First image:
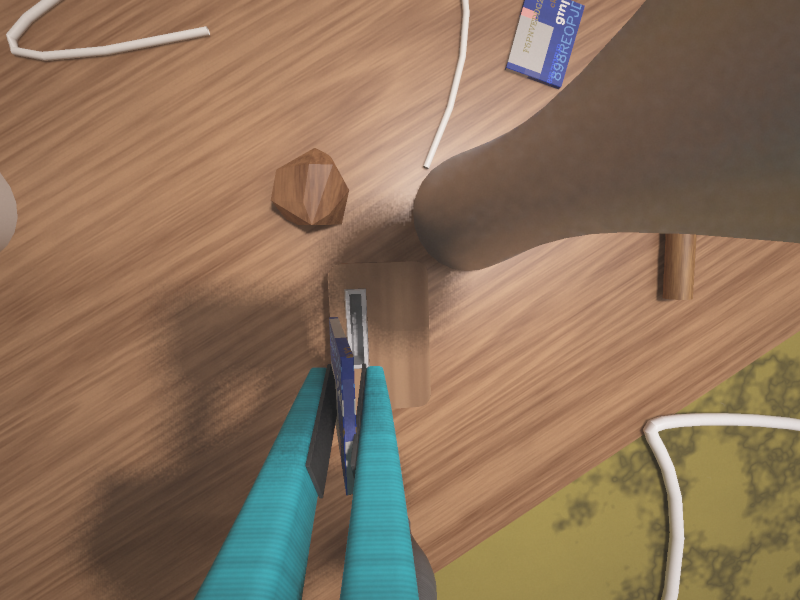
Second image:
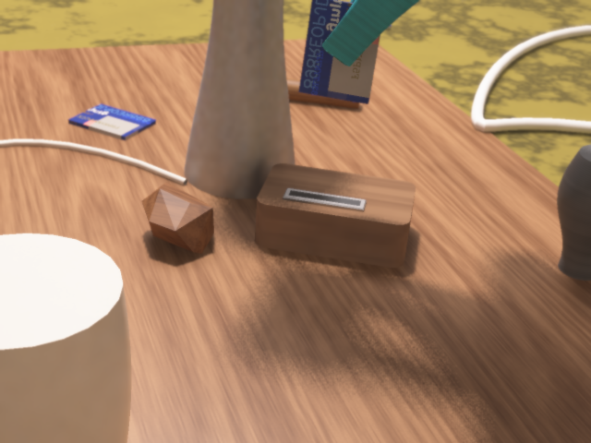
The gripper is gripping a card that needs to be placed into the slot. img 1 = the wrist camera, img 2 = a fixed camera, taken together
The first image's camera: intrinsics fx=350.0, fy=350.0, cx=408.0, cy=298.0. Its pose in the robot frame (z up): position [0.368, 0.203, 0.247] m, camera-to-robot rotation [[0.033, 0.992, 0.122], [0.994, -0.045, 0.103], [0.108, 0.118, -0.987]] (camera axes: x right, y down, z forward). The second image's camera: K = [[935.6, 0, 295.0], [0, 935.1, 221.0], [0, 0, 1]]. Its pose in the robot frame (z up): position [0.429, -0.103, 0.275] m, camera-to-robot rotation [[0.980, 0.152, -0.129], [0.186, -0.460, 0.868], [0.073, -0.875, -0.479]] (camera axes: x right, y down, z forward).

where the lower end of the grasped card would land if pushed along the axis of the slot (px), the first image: (346, 330)
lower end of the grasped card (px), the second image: (333, 97)
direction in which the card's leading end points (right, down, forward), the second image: [-0.14, 0.93, 0.33]
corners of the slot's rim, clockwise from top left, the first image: (349, 294), (361, 293), (364, 364), (352, 365)
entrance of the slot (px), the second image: (324, 198)
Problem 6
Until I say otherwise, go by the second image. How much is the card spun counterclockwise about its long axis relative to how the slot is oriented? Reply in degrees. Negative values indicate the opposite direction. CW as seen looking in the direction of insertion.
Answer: -1
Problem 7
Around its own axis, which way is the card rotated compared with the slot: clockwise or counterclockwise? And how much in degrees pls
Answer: clockwise, 1°
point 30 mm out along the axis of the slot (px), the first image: (352, 352)
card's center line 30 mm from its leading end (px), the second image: (347, 8)
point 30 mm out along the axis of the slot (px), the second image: (332, 121)
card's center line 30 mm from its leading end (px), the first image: (348, 422)
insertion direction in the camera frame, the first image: [-0.11, -0.12, 0.99]
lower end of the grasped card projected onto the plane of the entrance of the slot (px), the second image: (323, 202)
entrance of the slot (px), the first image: (356, 329)
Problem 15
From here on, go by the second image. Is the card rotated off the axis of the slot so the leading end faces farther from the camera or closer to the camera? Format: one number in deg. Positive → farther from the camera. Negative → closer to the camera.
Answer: -9
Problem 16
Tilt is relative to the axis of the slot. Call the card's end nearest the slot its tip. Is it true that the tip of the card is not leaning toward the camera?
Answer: No
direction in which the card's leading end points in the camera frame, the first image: [-0.27, -0.15, 0.95]
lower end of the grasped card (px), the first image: (335, 364)
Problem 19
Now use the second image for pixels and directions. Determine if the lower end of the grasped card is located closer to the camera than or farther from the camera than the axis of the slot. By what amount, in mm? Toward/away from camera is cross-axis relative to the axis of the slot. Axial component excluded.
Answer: closer, 3.8 mm
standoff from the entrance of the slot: 40.1 mm
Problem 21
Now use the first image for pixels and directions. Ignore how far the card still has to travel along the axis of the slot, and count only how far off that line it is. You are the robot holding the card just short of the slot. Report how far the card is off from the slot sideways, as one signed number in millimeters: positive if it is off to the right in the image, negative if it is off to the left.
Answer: -3.8 mm
